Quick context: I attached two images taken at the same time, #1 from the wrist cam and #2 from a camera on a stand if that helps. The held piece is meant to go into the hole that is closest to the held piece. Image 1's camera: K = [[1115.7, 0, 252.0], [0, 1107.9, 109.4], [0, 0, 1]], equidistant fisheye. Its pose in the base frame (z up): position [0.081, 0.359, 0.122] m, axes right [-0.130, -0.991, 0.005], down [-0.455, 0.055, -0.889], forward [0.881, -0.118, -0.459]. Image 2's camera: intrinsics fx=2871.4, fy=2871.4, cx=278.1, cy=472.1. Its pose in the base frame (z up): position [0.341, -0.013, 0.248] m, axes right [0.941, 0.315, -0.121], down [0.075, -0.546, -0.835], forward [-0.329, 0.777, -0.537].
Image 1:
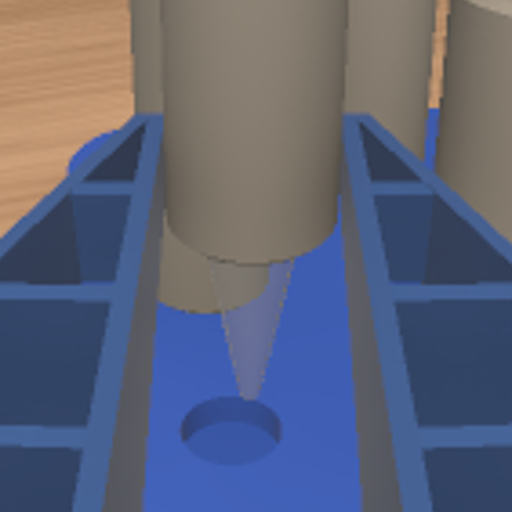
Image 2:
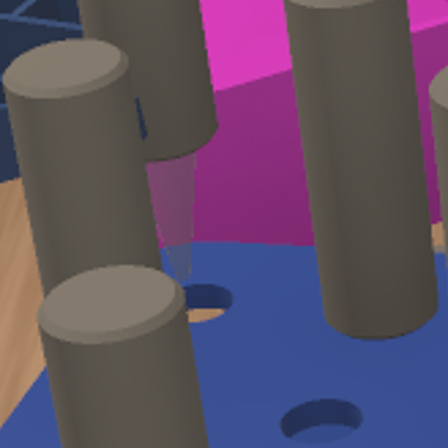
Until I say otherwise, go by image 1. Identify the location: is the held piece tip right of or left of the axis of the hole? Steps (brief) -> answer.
Tip at x=249, y=395, hole at x=231, y=429
Gap along the axis ≈ 5.8 mm
Pushed straight in, it lands at x=249, y=430
Its miss has a component of 18.0 px right
Scale that way ≈ 8.38 px/mm
Offset = 18.0 / 8.38 = 2.1 mm
=> Right
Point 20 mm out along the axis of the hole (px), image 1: x=230, y=298
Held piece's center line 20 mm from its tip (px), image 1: x=251, y=255
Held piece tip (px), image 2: x=183, y=277
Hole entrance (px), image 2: x=195, y=303
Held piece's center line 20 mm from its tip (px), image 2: x=165, y=163
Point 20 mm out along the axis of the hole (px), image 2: x=177, y=190
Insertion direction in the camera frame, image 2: [0.12, 0.83, 0.54]
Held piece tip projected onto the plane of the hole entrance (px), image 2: x=188, y=309
